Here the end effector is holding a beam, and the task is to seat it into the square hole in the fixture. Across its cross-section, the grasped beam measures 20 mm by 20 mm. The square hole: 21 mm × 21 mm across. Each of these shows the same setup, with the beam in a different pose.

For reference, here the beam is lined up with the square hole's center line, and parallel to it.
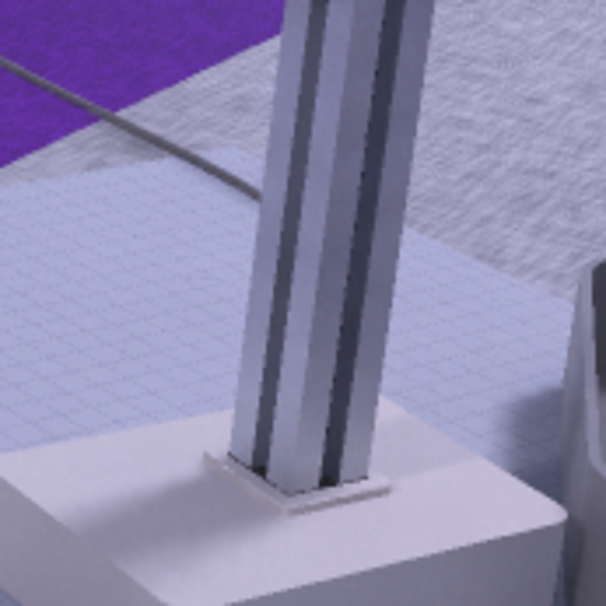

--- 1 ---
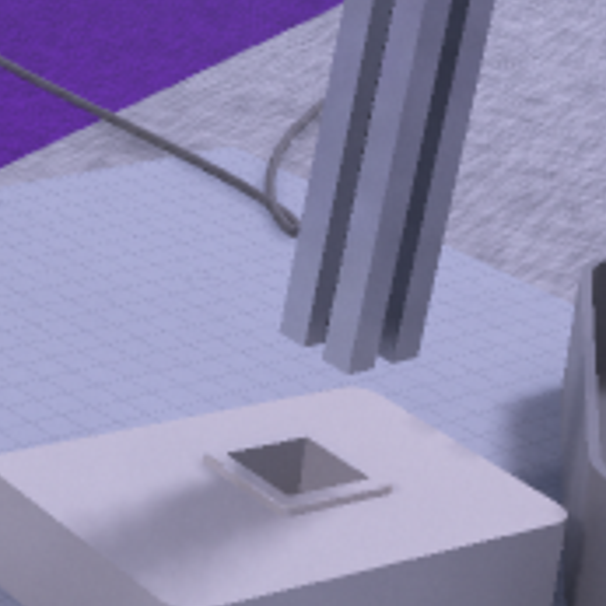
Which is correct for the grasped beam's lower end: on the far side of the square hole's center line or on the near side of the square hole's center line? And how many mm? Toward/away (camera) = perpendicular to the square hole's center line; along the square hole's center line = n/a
6.5 mm to the far side
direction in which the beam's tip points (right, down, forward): [-0.16, 0.92, 0.35]

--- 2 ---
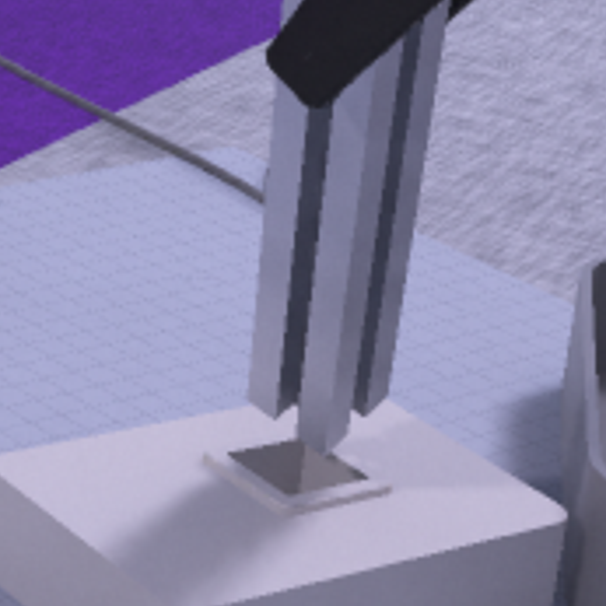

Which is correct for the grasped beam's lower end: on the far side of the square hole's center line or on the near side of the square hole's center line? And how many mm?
0.6 mm to the far side
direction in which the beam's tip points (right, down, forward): [-0.02, 0.65, 0.76]

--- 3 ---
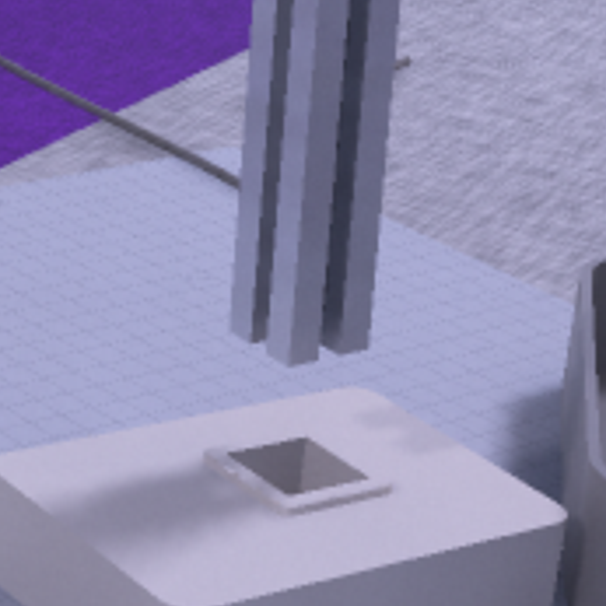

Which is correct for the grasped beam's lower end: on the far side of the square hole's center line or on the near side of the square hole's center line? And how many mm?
4.0 mm to the far side
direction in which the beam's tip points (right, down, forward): [-0.06, 0.94, 0.32]

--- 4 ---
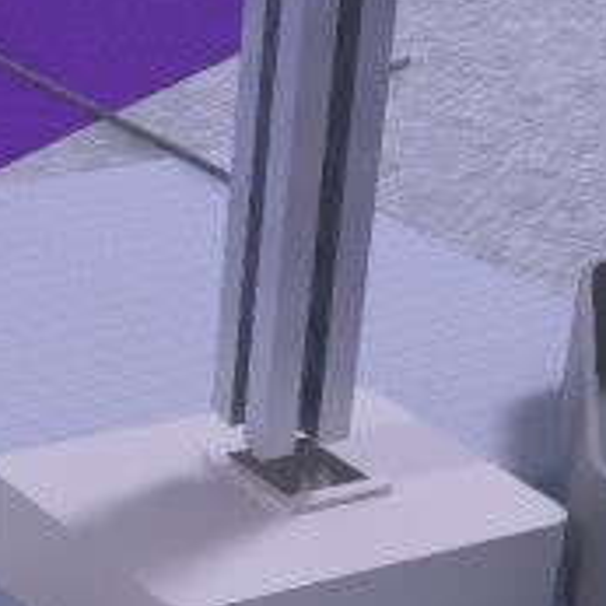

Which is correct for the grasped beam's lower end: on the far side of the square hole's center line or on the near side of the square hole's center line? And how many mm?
3.8 mm to the near side
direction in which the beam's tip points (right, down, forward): [-0.06, 0.87, 0.48]
